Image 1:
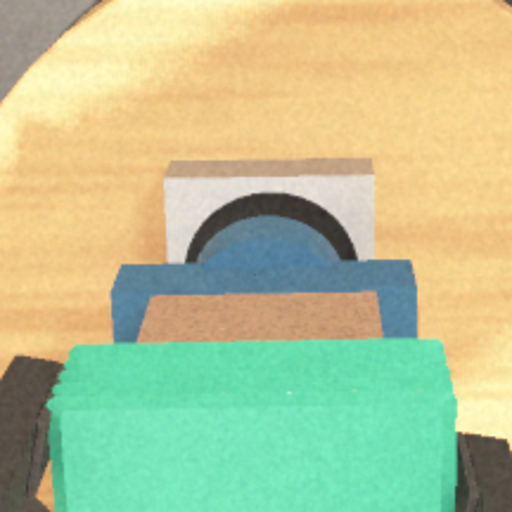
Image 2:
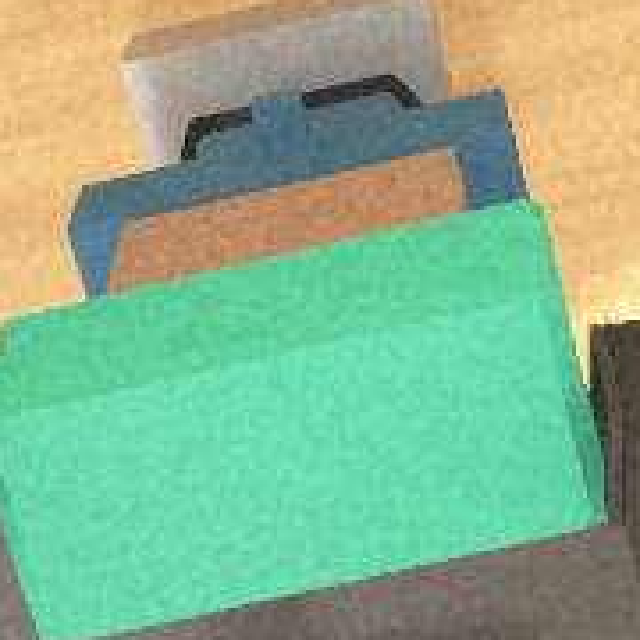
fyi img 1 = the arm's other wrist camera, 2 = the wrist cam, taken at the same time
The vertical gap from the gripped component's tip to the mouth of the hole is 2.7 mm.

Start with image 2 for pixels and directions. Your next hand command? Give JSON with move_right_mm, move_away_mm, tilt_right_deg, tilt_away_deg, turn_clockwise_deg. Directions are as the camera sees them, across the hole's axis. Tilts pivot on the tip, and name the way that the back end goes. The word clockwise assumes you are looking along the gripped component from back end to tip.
{"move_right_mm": -0.1, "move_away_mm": 1.2, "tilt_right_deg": 0, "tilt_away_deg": 0, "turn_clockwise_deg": 0}
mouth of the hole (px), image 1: (271, 274)
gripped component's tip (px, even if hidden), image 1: (269, 285)
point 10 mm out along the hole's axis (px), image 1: (270, 296)
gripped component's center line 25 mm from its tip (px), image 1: (264, 348)
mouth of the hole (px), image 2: (311, 169)
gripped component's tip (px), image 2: (311, 170)
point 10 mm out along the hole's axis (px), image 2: (308, 204)
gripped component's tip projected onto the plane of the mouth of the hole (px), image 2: (312, 161)
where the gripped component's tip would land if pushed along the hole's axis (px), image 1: (269, 279)
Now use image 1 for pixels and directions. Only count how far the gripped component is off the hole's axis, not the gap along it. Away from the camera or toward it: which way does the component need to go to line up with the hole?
toward
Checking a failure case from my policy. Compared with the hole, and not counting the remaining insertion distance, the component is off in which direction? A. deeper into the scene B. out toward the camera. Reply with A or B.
A
